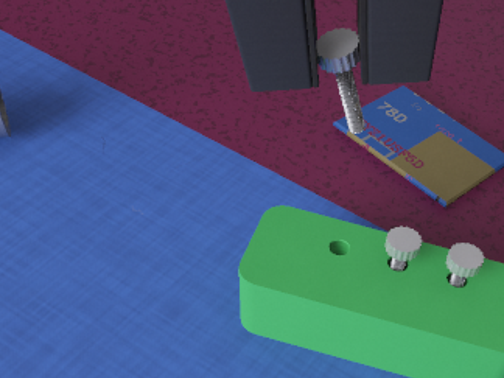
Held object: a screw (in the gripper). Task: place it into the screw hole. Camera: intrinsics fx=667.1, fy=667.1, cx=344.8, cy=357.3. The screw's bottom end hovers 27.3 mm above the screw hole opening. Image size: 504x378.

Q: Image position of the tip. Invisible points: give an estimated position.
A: (357, 128)

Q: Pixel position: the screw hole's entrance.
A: (339, 247)

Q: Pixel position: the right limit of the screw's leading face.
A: (365, 127)

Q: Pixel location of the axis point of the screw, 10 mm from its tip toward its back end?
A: (346, 82)

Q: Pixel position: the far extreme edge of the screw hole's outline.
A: (340, 240)

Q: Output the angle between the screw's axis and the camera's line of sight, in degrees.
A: 47

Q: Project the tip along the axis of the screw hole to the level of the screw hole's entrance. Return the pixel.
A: (341, 235)

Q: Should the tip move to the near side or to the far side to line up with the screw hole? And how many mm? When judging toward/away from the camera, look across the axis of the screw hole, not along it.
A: 3 mm to the near side

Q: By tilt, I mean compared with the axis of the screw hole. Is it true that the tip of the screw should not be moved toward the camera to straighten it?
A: No

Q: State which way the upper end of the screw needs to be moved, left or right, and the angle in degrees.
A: Right, 17 degrees

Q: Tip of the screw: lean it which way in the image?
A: Left
